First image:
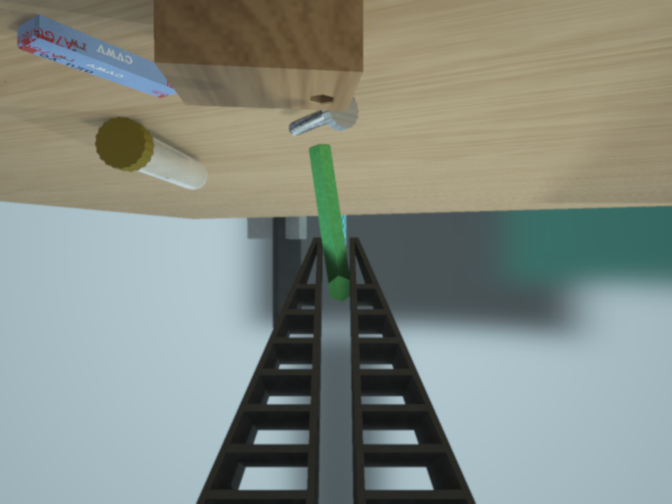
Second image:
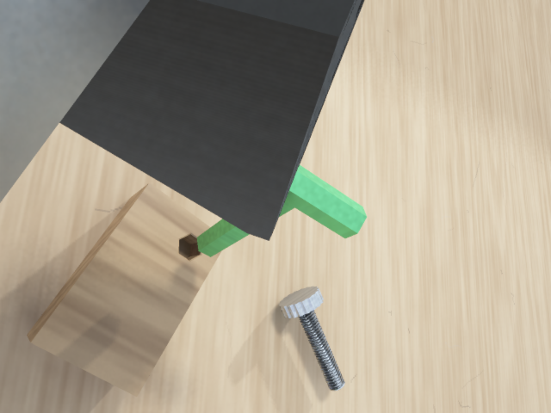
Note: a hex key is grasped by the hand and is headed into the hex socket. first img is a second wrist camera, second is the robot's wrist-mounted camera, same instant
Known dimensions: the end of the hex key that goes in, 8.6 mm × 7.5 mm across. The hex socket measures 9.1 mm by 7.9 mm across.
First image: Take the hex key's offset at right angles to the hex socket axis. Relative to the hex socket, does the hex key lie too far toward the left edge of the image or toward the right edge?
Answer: It lies too far toward the left edge.

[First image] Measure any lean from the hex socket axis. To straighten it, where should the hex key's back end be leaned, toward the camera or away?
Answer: It should be leaned away from the camera.

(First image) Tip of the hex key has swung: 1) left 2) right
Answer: 1

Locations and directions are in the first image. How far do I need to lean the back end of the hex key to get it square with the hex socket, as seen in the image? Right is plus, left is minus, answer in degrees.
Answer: -8.3°
